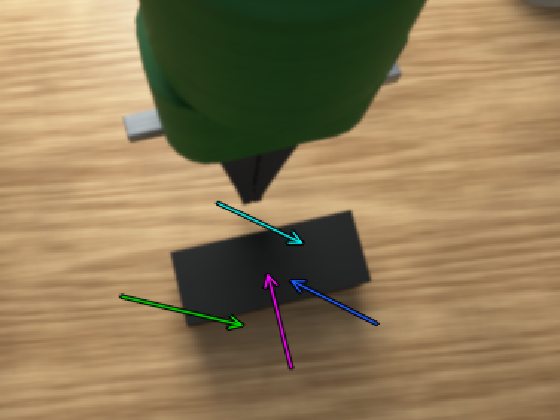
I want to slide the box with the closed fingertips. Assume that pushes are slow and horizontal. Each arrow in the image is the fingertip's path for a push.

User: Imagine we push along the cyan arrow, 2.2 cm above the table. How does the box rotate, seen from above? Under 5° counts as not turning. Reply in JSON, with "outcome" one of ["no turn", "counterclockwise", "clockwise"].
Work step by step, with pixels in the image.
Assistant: The push goes from [218, 203] to [301, 242].
In the image, it goes mostly right.
The center of mass is at [268, 270].
The push's line passes above the center of mass.
Pushing right, above the center of mass, turns it clockwise.
Answer: {"outcome": "clockwise"}
